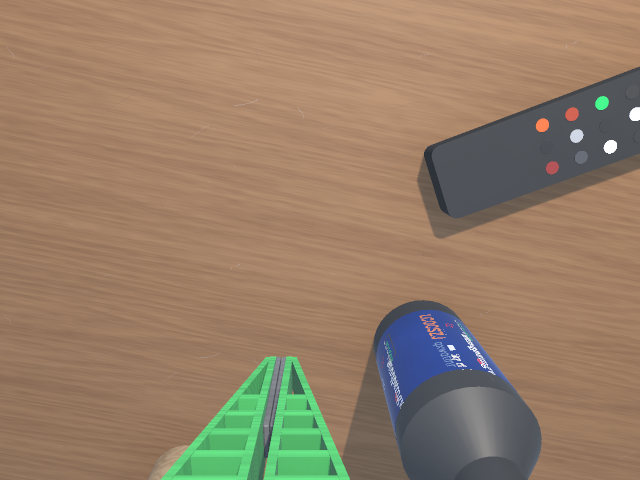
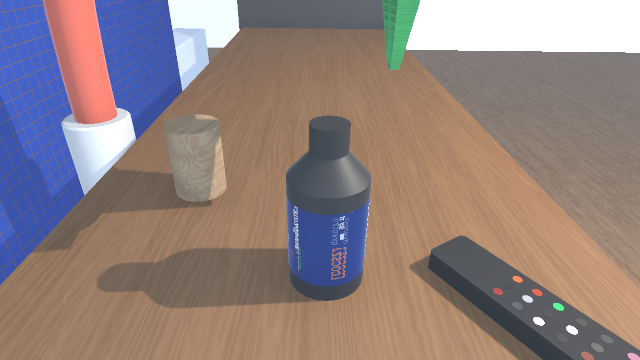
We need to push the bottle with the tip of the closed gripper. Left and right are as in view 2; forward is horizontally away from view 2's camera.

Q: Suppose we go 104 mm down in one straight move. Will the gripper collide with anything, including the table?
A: No.
